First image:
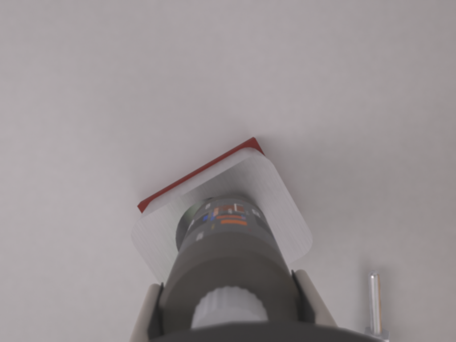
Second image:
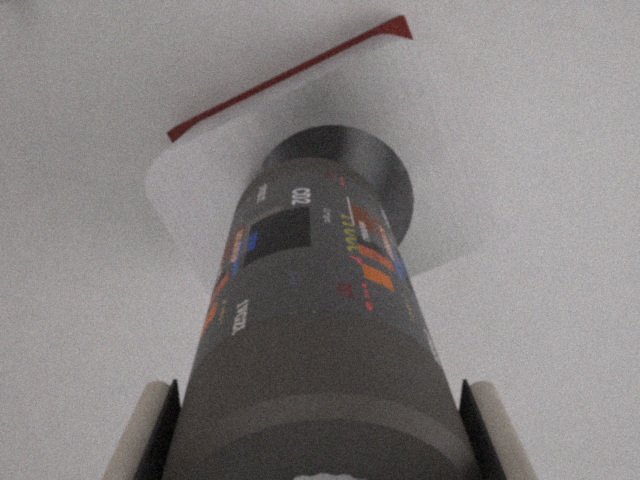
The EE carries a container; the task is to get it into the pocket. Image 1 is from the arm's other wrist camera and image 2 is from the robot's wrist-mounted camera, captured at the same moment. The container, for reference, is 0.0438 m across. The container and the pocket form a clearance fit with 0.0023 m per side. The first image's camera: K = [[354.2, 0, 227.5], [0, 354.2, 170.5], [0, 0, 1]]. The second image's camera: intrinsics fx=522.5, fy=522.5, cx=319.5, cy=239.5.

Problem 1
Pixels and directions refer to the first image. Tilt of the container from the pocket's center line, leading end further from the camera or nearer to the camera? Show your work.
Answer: Leading end at x=229, y=232
50 mm back along its center line: x=229, y=266
If it were straight, that would be at x=234, y=272
The difference has a component of 6.4 px nearer to the camera
At about 2.26 px/mm, that's 6.4 / 2.26 = 2.8 mm
Its rear end leans asin(2.8 / 50) = 3° that way, so its leading end points further from the camera
Answer: further
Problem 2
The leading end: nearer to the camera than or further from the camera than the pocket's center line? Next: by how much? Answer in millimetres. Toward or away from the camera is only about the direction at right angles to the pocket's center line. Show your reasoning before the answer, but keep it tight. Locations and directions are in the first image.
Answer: The first image: leading end at x=229, y=232, pocket at x=218, y=238
The second image: leading end at x=309, y=227, pocket at x=332, y=206
Let g be the gap along the axis, d the offset away from the first image's camera, and s the offset to the right in the first image
s ≈ 6.6 mm
In the first image it looks -2.7 mm out along the axis: 0.34 g + 0.94 d - 0.04 s = -2.7
In the second image it looks 5.7 mm out along the axis: 0.34 g - 0.94 d - 0.07 s = 5.7
Solving: g = 5.5 mm, d = -4.6 mm
Answer: nearer, 4.6 mm
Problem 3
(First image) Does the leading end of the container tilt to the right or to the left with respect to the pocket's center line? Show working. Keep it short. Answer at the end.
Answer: Leading end at x=229, y=232
50 mm back along its center line: x=229, y=266
If it were straight, that would be at x=234, y=272
The difference has a component of 4.4 px to the left
At about 2.4 px/mm, that's 4.4 / 2.4 = 1.8 mm
Its rear end leans asin(1.8 / 50) = 2° that way, so its leading end points to the right
Answer: right
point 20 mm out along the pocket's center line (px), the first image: x=218, y=251
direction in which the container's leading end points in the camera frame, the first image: [0.00, -0.11, 0.99]
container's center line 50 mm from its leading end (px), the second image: x=314, y=332
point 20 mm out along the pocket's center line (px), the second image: x=333, y=232
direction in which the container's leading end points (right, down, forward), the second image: [-0.04, -0.45, 0.89]
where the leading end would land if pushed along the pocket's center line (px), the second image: x=309, y=221
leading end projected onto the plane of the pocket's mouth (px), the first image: x=228, y=229
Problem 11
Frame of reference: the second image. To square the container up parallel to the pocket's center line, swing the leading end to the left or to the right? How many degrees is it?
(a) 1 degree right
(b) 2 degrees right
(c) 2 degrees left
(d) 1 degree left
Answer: b
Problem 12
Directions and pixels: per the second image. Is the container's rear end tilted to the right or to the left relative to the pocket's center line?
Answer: right
